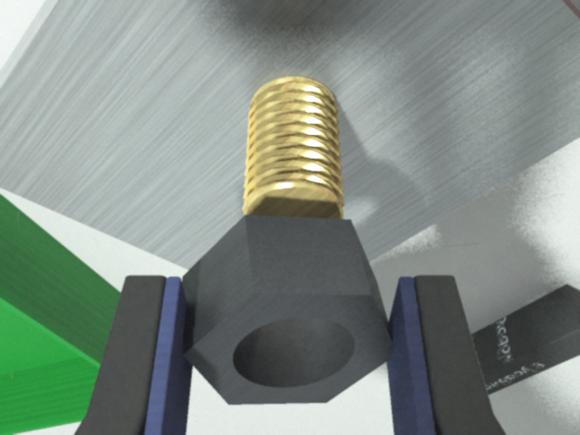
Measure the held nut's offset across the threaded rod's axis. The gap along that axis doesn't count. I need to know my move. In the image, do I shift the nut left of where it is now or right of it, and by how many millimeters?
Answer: Right of it, 2.1 mm

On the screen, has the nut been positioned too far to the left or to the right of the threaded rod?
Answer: It has been positioned too far to the left.

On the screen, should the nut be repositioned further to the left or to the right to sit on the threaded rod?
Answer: It should be repositioned further to the right.

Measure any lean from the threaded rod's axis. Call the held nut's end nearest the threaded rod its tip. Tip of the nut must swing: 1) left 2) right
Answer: 2

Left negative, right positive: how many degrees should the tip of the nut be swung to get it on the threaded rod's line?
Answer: 7°

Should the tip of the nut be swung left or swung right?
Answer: It should be swung right.

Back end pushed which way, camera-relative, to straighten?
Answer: Away from the camera.

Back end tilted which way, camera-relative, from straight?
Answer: Toward the camera.

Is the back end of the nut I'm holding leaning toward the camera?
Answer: Yes.

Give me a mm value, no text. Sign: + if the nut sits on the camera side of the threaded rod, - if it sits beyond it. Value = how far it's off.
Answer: -4.1
